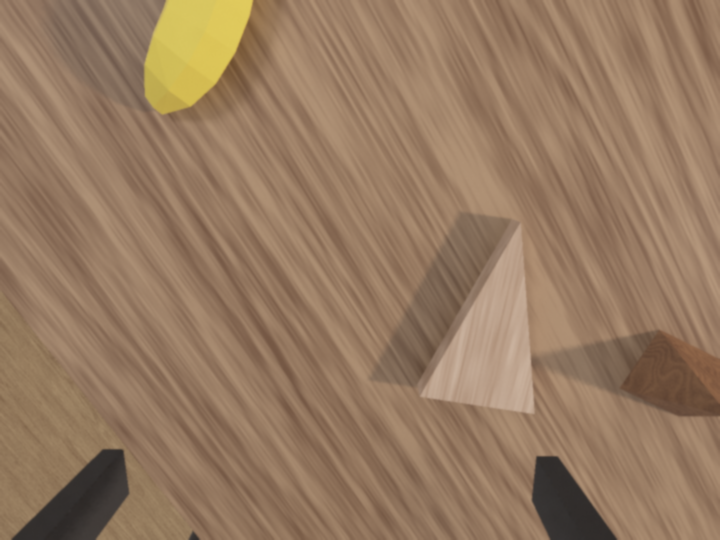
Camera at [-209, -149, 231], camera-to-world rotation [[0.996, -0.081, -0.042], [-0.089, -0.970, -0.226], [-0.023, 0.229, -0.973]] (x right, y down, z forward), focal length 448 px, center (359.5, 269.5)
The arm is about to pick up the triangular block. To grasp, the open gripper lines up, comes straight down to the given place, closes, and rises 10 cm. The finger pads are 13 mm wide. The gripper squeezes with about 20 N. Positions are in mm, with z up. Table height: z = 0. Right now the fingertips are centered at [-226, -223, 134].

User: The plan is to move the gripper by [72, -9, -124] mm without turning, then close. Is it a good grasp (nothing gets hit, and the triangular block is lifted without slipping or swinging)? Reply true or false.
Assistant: true

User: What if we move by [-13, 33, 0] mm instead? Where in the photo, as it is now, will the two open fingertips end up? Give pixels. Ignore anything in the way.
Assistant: [44, 354] and [475, 359]

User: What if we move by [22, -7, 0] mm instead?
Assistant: [217, 491] and [624, 498]
